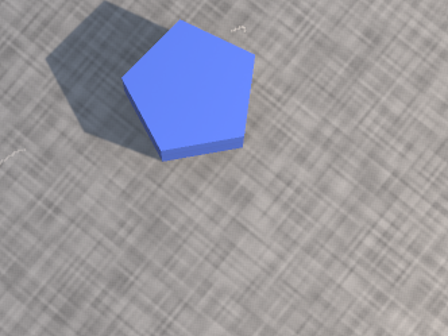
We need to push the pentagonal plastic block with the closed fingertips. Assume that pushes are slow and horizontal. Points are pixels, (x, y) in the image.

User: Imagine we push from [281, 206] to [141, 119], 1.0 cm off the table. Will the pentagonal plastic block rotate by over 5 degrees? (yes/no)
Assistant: yes
